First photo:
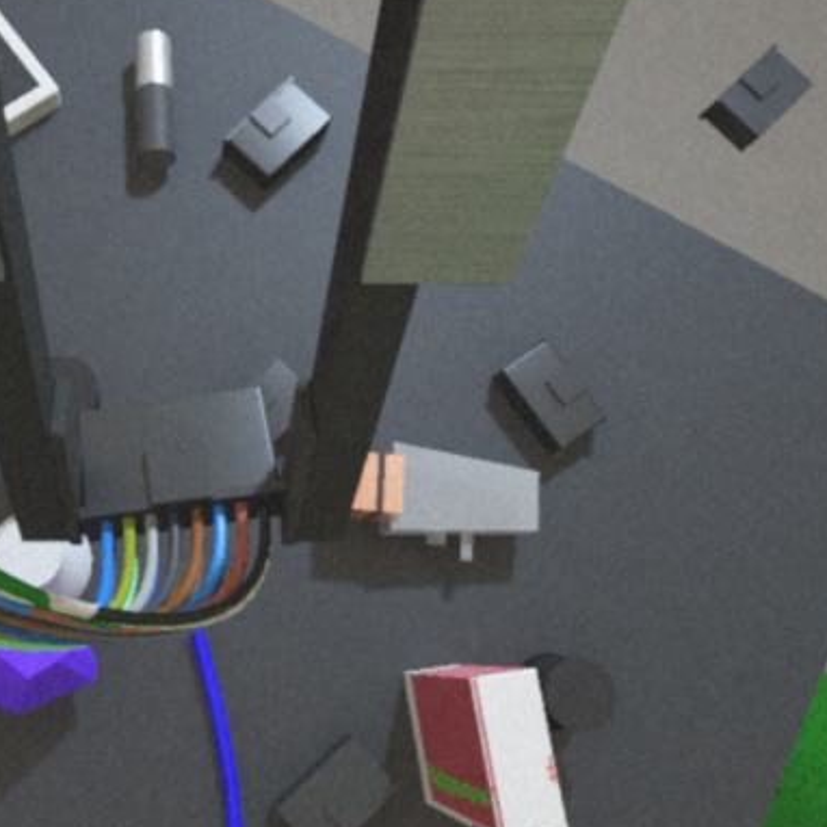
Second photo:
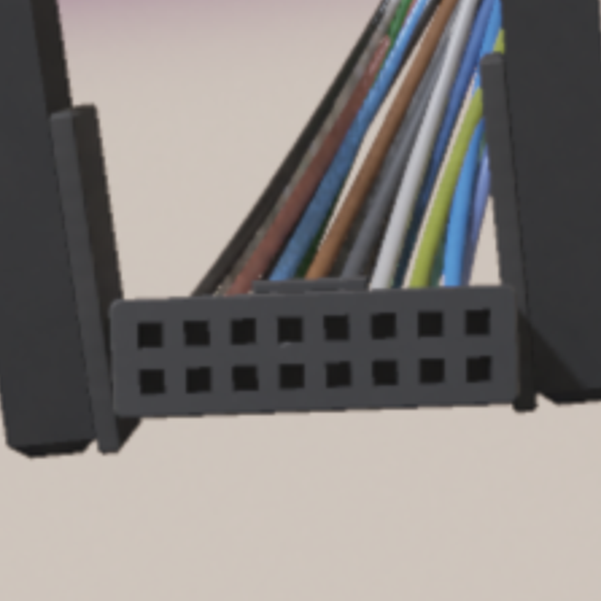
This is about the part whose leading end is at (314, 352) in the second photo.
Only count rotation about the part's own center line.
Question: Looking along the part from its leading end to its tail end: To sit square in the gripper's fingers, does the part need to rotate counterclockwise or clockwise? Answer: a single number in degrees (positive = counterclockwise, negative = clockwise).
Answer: 4
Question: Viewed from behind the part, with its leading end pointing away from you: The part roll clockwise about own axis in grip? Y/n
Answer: no
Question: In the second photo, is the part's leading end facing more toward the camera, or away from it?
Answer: toward
